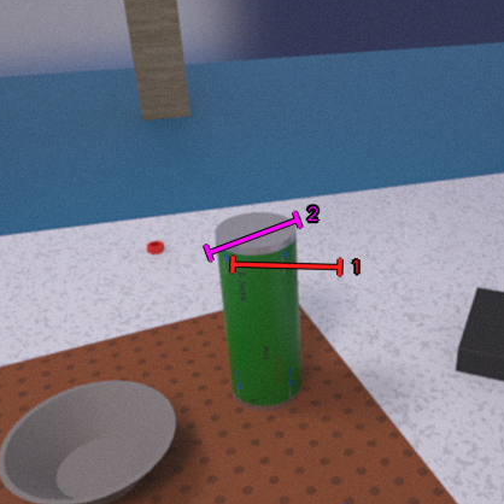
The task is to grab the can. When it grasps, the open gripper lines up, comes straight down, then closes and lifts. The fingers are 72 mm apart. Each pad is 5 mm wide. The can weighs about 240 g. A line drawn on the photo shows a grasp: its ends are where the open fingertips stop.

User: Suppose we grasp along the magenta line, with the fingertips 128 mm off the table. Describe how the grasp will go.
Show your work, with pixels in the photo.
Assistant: Open fingertips: [208, 252] and [297, 219]
Way in: clear.
The fingers overlap it by 6 mm from their tips.
Width at the pads: 52 mm
Once gripped, the pads press on it head-on.
Weight: about 240 g
Center of mass: [261, 313], 2 mm horizontally from the middle of where it's gripped
The pads can hold that.
Answer: It's held firmly, and lifts cleanly.
